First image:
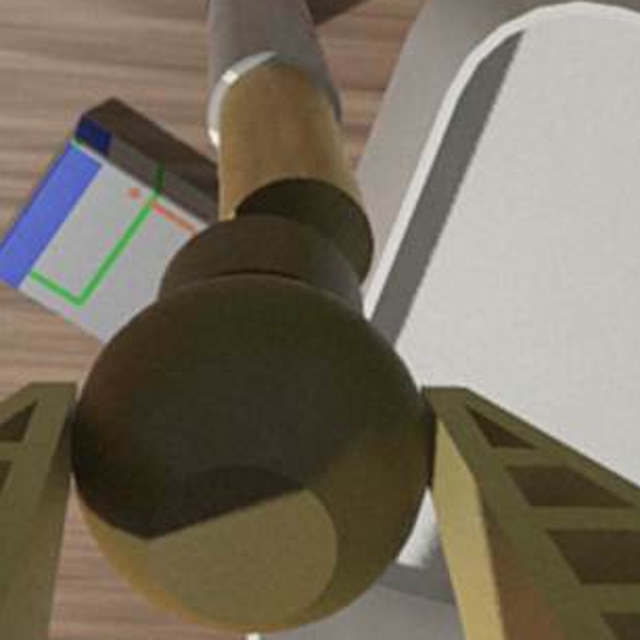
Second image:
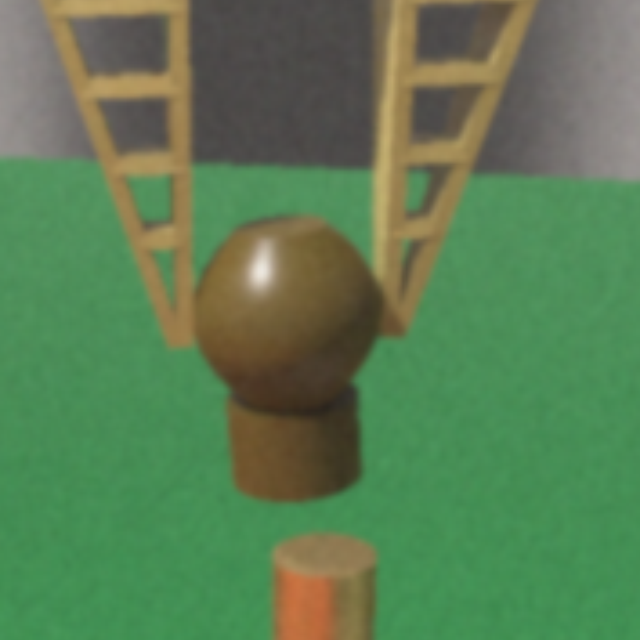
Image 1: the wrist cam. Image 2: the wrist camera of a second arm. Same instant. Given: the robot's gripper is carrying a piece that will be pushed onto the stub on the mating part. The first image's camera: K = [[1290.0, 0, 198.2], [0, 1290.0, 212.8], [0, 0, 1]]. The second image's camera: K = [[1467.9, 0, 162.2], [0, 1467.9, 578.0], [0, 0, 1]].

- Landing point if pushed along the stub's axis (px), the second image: [297, 558]
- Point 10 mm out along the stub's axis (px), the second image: [325, 505]
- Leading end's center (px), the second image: [297, 476]

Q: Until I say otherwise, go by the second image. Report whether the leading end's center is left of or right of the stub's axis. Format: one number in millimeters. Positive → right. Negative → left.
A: -5

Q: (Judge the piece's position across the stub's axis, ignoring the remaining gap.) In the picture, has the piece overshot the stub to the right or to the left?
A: It has overshot to the left.
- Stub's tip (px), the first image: [297, 249]
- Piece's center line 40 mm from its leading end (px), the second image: [282, 259]
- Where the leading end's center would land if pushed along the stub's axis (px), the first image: [254, 256]
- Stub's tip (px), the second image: [324, 554]
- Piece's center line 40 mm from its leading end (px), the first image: [245, 508]
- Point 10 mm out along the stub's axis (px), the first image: [302, 281]
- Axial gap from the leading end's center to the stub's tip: 16 mm

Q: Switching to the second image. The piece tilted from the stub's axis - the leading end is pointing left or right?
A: Right

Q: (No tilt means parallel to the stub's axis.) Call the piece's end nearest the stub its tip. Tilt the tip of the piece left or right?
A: Left
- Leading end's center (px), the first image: [259, 310]

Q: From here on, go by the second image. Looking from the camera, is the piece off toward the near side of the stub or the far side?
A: Near side

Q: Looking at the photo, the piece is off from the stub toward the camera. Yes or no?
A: Yes
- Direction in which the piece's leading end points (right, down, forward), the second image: [0.10, 0.89, 0.44]

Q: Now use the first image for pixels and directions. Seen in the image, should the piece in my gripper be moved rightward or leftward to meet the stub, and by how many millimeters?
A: Rightward, 5 mm

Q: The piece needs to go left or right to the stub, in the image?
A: Right
